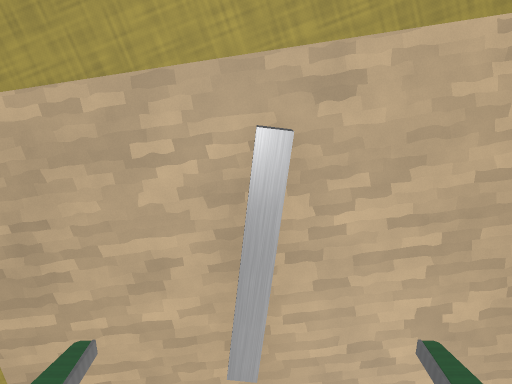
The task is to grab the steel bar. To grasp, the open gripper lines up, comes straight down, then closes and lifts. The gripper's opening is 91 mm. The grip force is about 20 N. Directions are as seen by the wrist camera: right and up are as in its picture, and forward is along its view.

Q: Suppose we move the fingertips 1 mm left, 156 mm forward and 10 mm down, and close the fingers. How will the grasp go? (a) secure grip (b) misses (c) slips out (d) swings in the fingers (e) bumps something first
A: a
